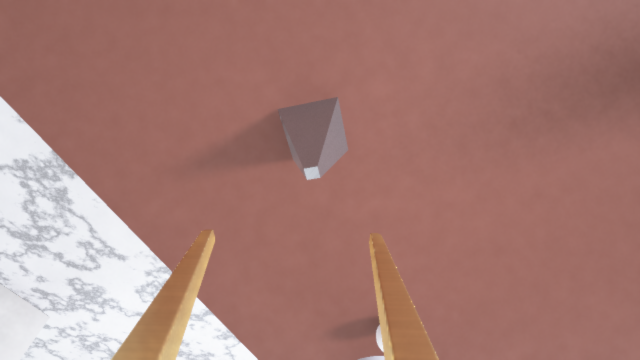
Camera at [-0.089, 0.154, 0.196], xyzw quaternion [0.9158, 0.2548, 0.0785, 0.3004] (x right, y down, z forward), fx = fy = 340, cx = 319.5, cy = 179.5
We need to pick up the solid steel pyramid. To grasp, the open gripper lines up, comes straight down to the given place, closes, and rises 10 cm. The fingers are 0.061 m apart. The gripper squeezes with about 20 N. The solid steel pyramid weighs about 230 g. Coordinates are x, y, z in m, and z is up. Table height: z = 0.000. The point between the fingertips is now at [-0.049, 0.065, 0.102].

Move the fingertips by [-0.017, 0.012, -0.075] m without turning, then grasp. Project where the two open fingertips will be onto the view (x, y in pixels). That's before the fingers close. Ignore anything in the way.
[228, 108] and [342, 110]

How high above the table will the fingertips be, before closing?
0.026 m

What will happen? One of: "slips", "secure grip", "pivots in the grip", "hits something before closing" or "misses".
misses
